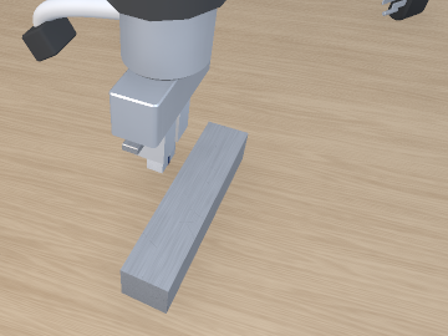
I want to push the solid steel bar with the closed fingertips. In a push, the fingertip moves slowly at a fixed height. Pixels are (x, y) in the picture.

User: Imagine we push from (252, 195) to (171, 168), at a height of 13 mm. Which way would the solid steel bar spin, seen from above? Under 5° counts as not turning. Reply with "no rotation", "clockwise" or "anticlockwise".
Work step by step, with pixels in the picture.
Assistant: In the picture, it goes mostly left.
The center of mass is at (190, 206).
The push's line passes above the center of mass.
Pushing left, above the center of mass, turns it counterclockwise.
Answer: anticlockwise
